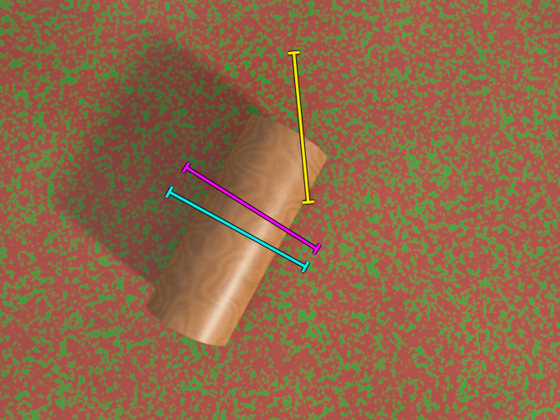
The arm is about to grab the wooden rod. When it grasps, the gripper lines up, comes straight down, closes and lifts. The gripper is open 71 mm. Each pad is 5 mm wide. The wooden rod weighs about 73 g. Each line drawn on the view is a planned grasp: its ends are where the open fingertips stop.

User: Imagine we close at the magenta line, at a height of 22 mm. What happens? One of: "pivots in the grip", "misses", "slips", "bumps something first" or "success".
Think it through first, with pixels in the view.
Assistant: Open fingertips: (186, 167) and (316, 249)
Way in: clear.
The fingers overlap it by 18 mm from their tips.
Width at the pads: 39 mm
Once gripped, the pads press on it about 5° from head-on.
Weight: about 73 g
Center of mass: (238, 228), 11 mm horizontally from the middle of where it's gripped
The pads can hold that.
Answer: success
